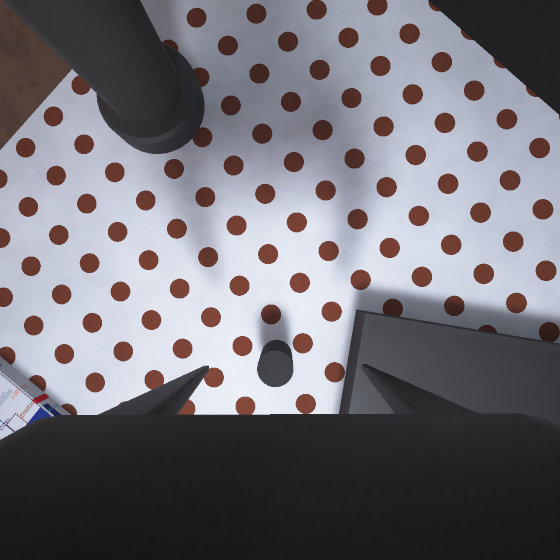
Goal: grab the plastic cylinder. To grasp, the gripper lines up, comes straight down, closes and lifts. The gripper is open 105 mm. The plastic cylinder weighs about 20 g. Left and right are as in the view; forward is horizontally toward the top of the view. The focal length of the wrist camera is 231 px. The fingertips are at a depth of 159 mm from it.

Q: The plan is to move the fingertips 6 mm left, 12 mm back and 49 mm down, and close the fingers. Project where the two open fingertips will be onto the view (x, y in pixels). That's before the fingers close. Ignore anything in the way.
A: (219, 360) and (335, 359)

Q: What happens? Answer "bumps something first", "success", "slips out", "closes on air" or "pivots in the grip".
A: success

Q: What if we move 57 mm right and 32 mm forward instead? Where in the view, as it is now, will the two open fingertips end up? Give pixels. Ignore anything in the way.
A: (291, 321) and (445, 319)
